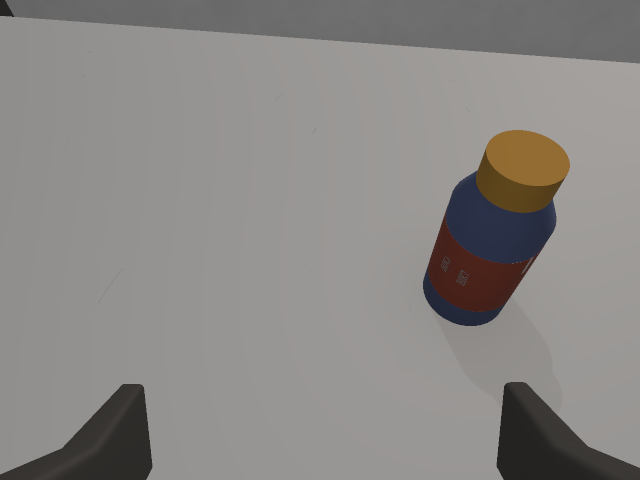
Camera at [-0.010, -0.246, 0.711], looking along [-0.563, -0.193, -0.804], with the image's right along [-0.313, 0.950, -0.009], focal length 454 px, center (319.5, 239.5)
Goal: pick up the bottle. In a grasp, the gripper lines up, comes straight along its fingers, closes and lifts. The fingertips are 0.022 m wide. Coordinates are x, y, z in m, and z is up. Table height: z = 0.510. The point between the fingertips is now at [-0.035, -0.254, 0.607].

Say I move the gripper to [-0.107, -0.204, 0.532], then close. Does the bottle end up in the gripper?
No

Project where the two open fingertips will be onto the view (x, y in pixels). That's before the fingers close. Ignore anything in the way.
[399, 342] and [584, 341]
